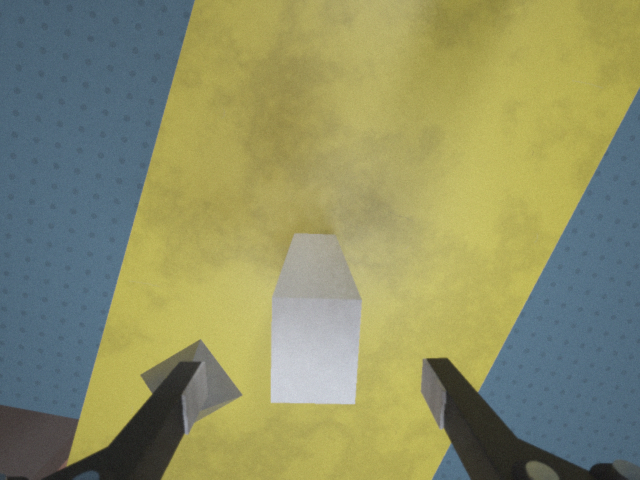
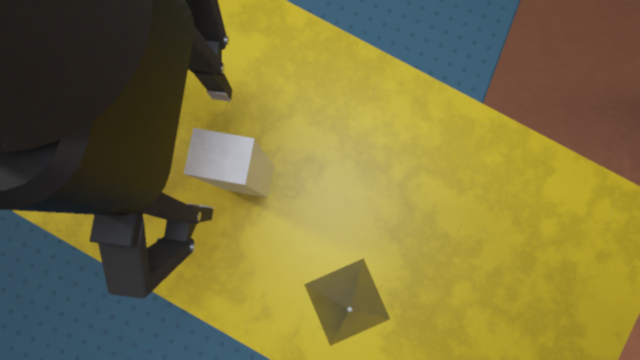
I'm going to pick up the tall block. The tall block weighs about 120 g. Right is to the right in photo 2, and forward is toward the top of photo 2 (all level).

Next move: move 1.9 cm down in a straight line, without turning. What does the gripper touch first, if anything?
Nothing
